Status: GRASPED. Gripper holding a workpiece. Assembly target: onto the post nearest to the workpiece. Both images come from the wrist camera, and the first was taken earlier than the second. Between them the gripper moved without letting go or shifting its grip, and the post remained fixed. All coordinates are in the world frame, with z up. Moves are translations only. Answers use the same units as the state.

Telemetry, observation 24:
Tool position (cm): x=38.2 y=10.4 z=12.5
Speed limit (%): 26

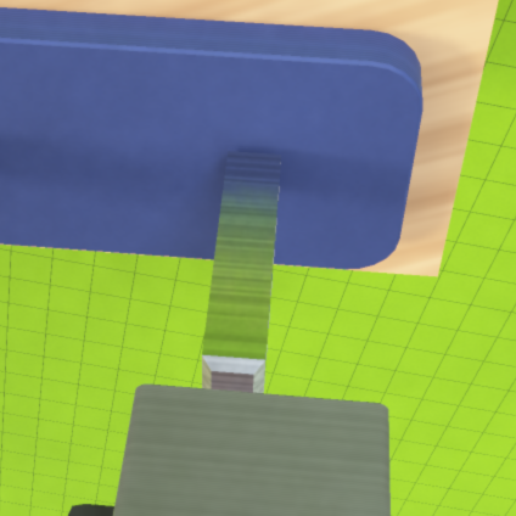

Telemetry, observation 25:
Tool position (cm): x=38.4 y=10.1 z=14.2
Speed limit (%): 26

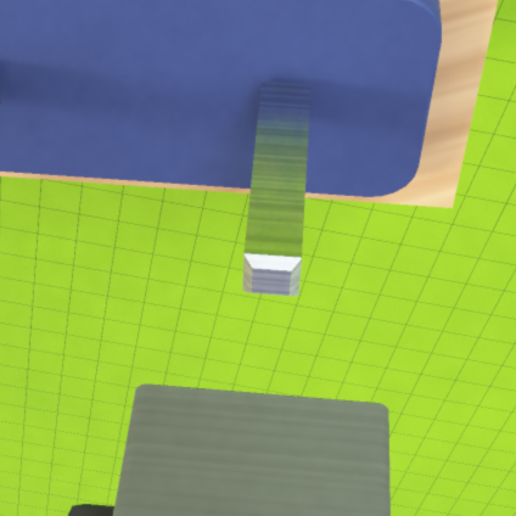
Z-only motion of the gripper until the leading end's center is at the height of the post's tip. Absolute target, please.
x=38.4 y=10.1 z=11.5
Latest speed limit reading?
26%
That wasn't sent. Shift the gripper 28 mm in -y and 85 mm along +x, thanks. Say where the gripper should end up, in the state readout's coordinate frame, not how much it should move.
x=46.9 y=7.3 z=14.2
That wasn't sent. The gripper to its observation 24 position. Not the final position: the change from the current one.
x=-0.2 y=0.3 z=-1.7
